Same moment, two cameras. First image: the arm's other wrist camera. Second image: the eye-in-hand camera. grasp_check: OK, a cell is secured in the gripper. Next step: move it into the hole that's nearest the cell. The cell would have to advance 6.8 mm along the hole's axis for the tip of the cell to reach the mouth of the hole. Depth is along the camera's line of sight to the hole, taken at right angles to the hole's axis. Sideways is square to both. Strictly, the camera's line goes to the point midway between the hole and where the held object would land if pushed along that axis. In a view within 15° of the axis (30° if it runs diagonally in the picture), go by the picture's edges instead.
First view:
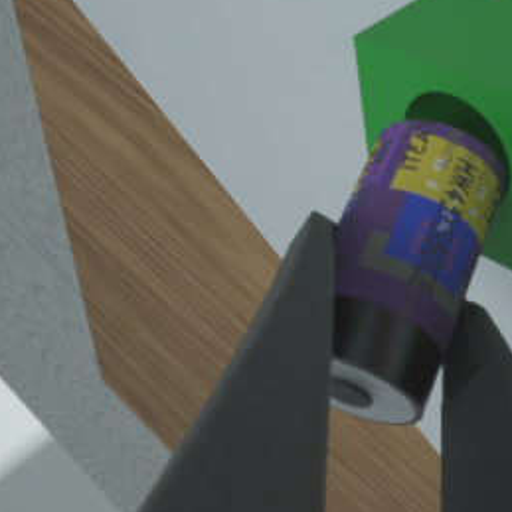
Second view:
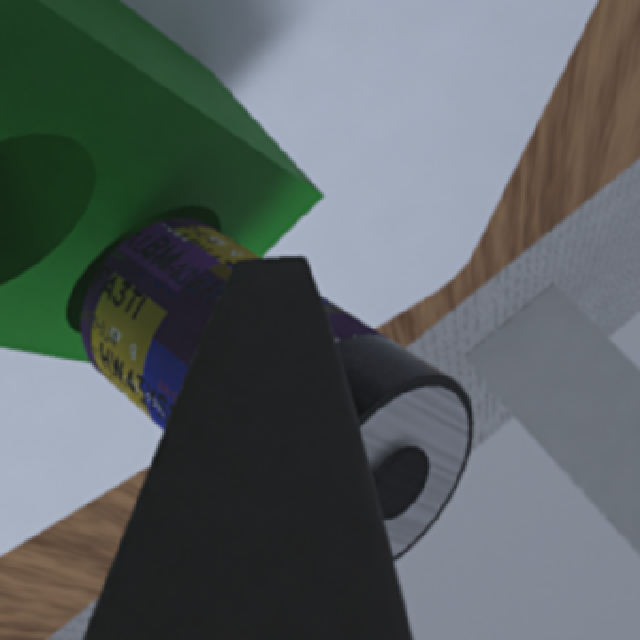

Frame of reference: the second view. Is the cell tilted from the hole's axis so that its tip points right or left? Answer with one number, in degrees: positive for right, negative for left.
-10

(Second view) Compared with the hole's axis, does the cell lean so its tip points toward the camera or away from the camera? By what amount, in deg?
away, 23 degrees

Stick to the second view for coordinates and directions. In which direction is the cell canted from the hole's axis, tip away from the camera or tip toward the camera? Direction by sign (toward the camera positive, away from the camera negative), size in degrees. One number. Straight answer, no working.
-23
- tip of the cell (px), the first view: (440, 163)
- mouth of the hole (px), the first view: (455, 152)
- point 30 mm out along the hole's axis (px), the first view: (374, 214)
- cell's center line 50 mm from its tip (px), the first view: (366, 343)
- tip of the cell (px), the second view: (160, 302)
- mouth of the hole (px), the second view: (146, 272)
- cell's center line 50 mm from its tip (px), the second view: (343, 441)
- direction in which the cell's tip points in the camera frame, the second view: [-0.62, -0.36, 0.70]
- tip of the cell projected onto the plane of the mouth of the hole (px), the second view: (140, 275)
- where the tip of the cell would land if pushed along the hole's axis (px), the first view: (457, 149)
